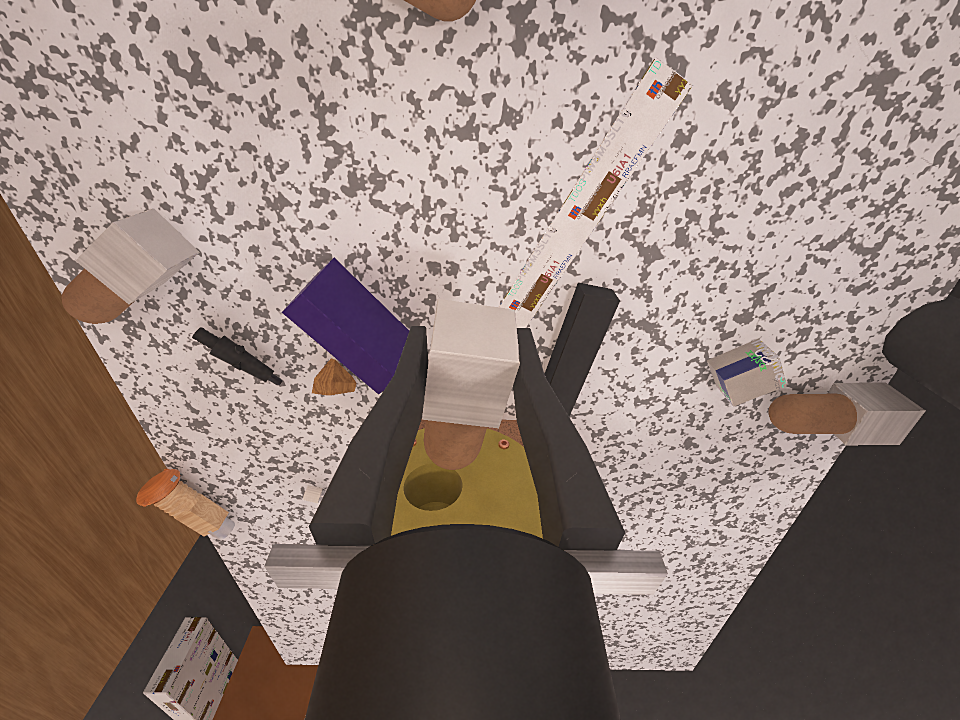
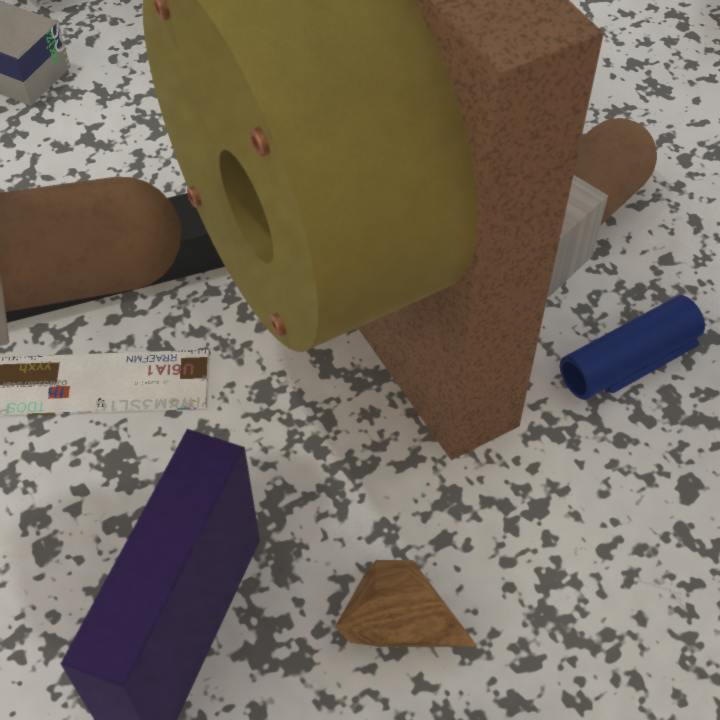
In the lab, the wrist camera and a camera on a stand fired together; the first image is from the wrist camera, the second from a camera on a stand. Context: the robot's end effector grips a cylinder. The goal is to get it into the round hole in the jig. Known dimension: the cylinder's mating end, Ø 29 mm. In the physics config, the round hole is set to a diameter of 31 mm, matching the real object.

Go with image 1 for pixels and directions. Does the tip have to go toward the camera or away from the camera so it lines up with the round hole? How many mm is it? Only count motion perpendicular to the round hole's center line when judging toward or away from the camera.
toward, 5.2 mm
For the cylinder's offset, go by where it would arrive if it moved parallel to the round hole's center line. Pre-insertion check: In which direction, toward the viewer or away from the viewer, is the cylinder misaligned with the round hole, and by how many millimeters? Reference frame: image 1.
Away from the viewer, 5.2 mm
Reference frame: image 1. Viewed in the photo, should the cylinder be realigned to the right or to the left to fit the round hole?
Left
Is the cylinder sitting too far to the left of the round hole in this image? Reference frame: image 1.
No
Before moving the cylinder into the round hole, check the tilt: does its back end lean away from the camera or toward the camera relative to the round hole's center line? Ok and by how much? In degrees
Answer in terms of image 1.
toward, 10 deg
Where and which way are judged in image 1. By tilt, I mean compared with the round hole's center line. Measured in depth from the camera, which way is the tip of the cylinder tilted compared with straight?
Away from the camera
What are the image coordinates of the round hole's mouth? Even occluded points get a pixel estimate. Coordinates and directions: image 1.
(433, 485)
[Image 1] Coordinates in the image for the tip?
(449, 455)
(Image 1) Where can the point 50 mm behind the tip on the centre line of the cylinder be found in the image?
(463, 391)
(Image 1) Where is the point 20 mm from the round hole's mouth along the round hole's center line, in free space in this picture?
(431, 458)
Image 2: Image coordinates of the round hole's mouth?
(245, 207)
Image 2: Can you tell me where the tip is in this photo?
(177, 225)
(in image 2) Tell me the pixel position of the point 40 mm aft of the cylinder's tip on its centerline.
(20, 249)
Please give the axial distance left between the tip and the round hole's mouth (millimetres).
16.0 mm
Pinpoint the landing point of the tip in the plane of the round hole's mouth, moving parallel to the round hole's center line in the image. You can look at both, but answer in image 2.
(233, 203)
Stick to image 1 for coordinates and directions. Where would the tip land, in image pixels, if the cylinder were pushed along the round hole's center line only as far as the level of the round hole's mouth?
(449, 476)
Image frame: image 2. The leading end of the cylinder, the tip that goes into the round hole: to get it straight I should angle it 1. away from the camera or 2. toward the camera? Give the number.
2
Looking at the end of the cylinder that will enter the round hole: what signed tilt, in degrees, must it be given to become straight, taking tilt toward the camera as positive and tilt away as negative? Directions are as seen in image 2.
2°
